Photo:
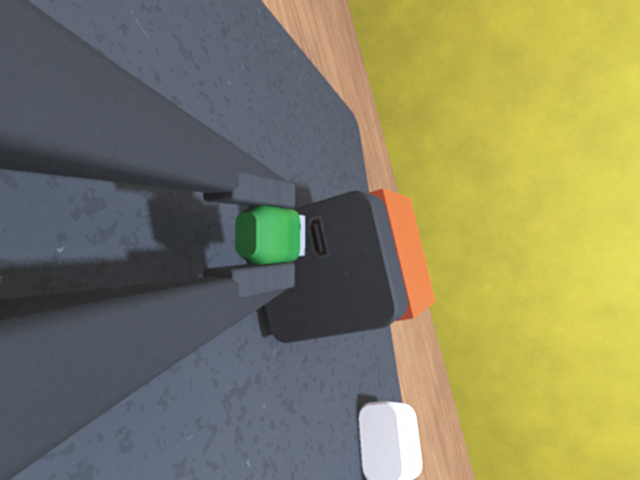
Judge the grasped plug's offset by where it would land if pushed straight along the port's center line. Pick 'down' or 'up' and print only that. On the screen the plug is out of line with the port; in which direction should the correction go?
down
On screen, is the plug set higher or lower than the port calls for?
higher
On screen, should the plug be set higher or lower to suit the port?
lower
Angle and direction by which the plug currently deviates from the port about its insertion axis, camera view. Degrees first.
14° clockwise
